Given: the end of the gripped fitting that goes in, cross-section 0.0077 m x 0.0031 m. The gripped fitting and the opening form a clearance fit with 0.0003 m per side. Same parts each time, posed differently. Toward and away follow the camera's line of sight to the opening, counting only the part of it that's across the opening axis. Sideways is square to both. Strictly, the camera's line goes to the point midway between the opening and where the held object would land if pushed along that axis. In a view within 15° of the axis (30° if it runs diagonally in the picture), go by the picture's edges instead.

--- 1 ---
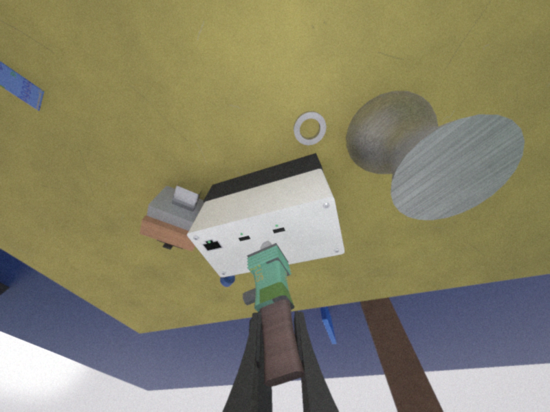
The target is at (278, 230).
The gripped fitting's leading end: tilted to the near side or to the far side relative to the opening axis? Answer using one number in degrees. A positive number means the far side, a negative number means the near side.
3.4

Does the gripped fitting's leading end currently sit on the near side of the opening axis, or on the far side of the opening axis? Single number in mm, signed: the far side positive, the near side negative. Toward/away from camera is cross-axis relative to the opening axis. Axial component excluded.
3

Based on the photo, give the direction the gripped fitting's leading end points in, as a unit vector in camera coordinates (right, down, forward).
[-0.12, -0.52, 0.84]

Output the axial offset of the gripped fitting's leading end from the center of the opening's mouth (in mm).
9

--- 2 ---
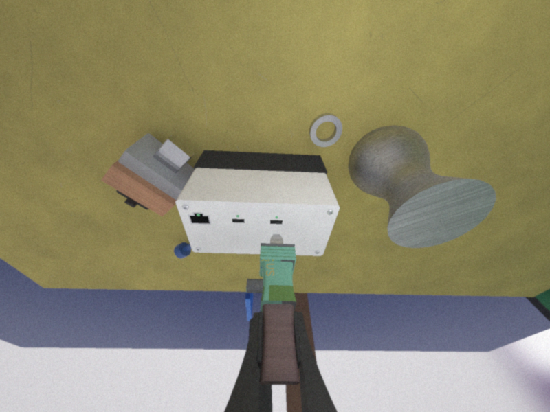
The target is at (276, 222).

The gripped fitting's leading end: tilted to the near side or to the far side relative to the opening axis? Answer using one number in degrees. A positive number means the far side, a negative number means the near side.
0.1

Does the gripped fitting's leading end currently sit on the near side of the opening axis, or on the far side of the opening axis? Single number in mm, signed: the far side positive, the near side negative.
0

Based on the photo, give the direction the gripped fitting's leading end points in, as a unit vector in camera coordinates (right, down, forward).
[0.00, -0.64, 0.77]

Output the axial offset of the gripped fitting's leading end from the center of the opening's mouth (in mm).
11

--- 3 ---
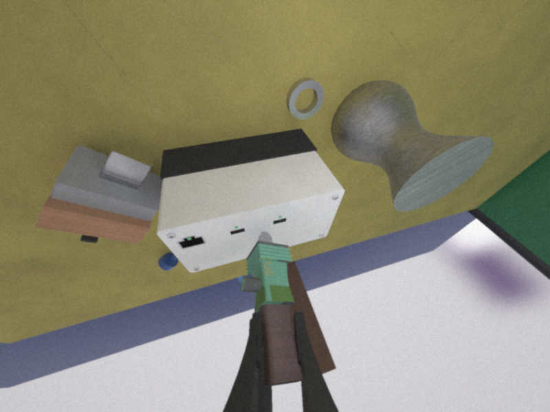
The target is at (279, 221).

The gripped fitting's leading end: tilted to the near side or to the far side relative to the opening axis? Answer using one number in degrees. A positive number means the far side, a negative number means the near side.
7.7

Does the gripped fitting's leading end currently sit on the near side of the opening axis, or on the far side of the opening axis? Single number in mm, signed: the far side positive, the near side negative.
5

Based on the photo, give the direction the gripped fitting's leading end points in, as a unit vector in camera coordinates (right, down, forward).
[-0.14, -0.68, 0.72]

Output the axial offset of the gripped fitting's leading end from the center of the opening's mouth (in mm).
1

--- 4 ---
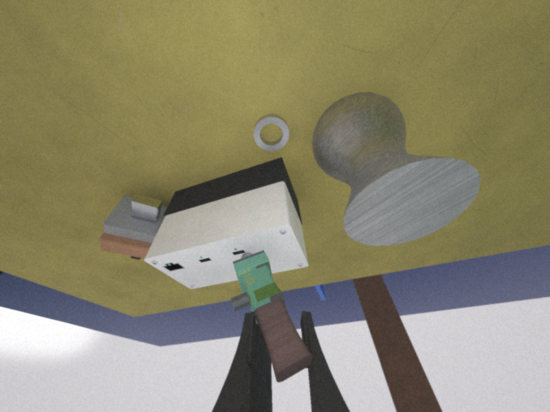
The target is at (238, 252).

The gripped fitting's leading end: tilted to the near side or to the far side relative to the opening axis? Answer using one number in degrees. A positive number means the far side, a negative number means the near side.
24.4

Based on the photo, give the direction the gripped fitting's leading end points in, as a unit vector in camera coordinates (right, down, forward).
[-0.36, -0.35, 0.86]

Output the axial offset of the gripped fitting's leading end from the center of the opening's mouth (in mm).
1

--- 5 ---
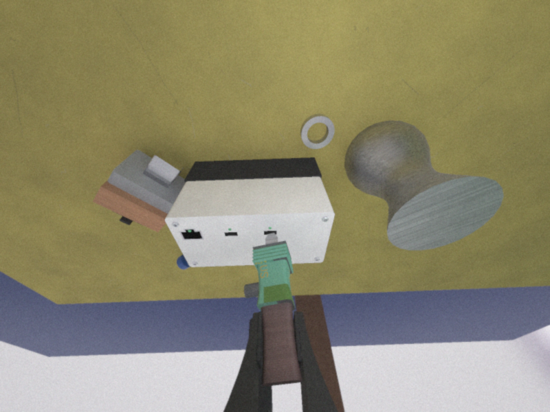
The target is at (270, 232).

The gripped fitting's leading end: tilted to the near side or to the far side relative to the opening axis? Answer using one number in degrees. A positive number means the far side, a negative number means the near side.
-0.5

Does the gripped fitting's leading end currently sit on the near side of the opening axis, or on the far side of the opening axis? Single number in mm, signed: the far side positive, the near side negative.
-3

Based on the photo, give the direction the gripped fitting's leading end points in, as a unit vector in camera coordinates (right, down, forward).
[-0.06, -0.65, 0.76]

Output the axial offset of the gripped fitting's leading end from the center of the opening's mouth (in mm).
4

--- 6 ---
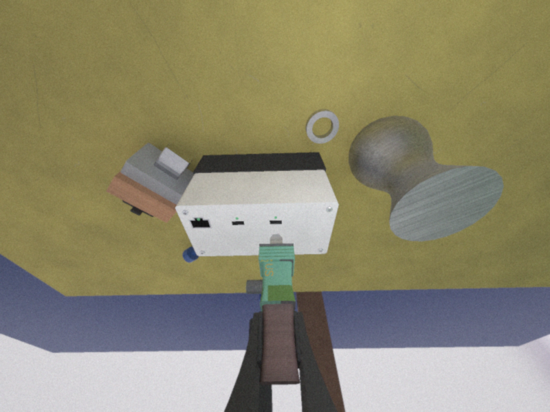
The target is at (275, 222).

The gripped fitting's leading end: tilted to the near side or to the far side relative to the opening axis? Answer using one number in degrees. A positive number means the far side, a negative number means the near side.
0.0

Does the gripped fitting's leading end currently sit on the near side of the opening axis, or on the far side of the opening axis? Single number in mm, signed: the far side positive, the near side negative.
0

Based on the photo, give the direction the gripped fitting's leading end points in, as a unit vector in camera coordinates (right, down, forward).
[0.00, -0.64, 0.77]

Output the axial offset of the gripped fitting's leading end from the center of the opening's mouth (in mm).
11

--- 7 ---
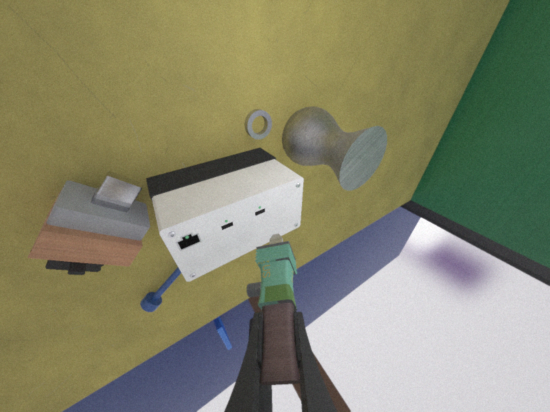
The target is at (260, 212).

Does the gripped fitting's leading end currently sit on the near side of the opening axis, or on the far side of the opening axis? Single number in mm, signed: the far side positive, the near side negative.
-3

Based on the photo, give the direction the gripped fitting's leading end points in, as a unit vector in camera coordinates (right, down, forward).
[0.00, -0.64, 0.77]

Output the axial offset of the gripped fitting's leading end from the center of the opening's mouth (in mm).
27

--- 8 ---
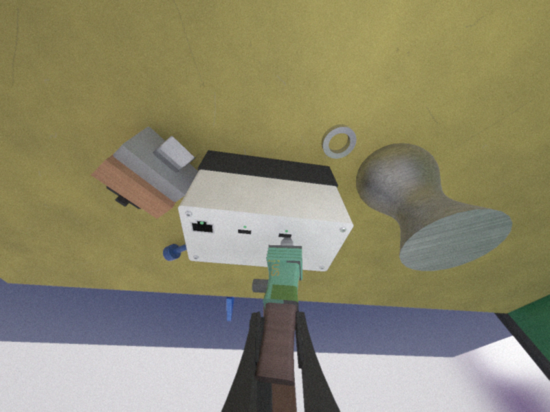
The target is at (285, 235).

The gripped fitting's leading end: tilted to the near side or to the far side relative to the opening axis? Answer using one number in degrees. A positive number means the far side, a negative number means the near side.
4.5

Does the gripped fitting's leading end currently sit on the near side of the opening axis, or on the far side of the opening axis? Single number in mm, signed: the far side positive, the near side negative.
2

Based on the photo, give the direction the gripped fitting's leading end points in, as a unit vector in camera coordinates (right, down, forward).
[0.13, -0.58, 0.80]

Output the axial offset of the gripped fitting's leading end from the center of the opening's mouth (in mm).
0
